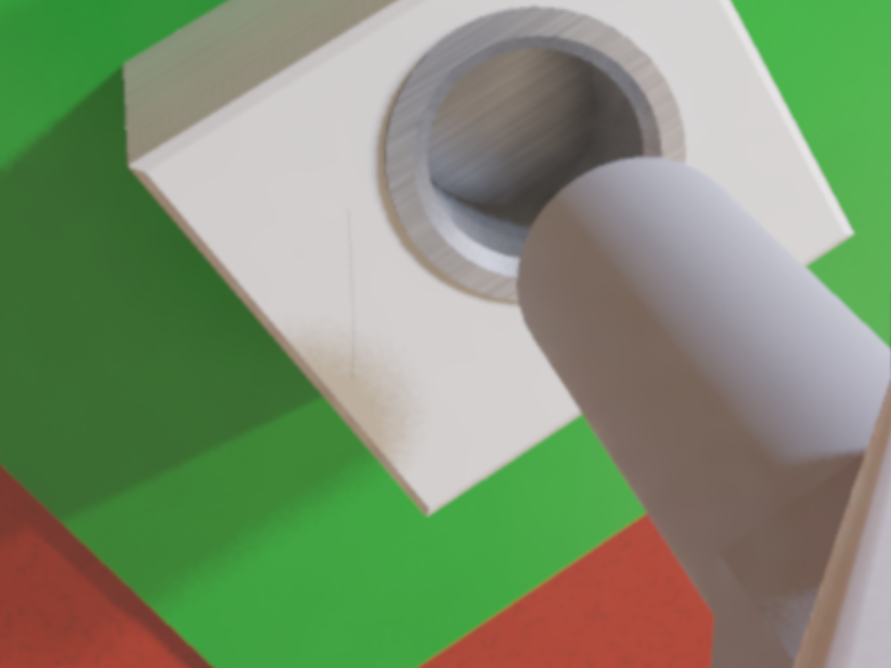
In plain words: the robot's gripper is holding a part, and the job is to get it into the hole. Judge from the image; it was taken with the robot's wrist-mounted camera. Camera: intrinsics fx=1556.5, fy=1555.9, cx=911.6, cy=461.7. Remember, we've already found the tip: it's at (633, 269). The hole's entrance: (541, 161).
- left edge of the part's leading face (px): (525, 288)
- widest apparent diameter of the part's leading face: 219 px
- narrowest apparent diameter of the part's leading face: 192 px
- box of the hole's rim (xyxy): [430, 52, 646, 264]
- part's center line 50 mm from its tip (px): (811, 484)
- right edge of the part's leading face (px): (735, 251)
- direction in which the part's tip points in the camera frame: [-0.46, -0.49, 0.74]
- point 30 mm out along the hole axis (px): (599, 233)
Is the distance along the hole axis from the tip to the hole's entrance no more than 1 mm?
no
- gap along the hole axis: 34.4 mm
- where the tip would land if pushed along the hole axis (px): (563, 183)
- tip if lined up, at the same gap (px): (609, 245)
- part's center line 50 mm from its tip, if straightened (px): (784, 454)
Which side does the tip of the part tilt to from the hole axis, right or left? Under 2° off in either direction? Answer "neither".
left
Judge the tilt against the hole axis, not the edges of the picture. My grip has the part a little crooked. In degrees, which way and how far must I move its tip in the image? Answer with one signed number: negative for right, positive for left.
-3°
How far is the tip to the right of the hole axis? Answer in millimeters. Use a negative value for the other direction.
2.5
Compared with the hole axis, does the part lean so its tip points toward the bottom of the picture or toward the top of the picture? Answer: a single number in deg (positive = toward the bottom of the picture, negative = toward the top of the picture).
-4
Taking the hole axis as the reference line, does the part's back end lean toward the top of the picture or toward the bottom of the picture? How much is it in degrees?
down, 4°
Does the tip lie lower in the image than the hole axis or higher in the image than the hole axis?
lower
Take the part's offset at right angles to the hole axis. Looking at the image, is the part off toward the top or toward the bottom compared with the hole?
It's off toward the bottom of the image.
